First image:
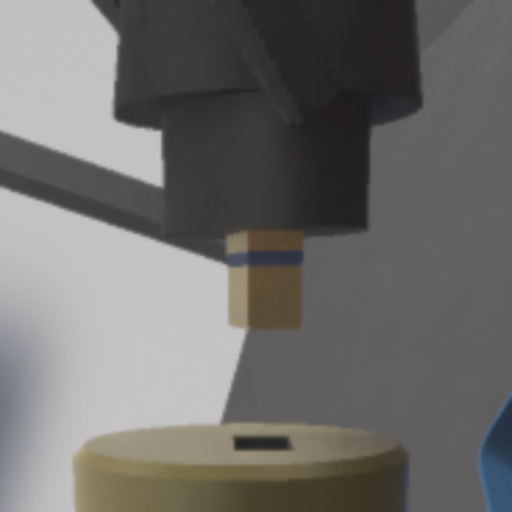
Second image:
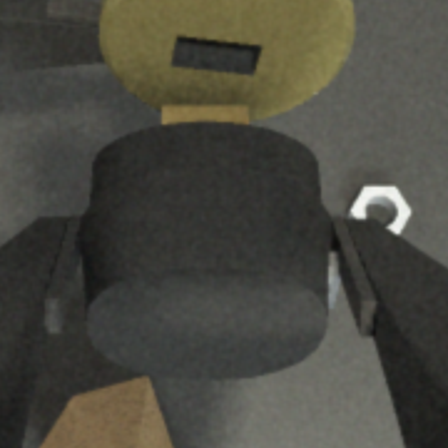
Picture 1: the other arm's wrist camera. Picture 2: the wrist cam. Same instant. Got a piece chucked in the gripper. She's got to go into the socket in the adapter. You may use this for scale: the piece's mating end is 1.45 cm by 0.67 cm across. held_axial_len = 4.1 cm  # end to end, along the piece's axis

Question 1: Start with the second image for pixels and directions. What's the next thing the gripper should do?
Roll the piece 9.4° clockwise, as seen from its tail end. Shift the piece 2.2 mm to the right. Then guide it straight in.
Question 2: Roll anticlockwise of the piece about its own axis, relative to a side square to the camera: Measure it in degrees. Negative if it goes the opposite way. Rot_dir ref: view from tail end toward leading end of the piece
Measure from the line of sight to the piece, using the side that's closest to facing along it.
-1.3
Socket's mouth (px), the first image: (262, 442)
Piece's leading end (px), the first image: (263, 327)
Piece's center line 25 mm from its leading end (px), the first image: (264, 118)
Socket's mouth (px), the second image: (215, 56)
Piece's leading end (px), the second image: (204, 118)
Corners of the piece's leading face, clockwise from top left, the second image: (163, 105), (245, 105), (243, 130), (164, 130)
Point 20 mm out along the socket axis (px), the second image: (217, 141)
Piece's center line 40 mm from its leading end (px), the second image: (206, 320)
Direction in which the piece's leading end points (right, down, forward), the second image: [0.02, -0.82, 0.58]
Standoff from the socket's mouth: 15.2 mm
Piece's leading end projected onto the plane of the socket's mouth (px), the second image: (203, 54)
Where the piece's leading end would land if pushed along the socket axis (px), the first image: (262, 444)
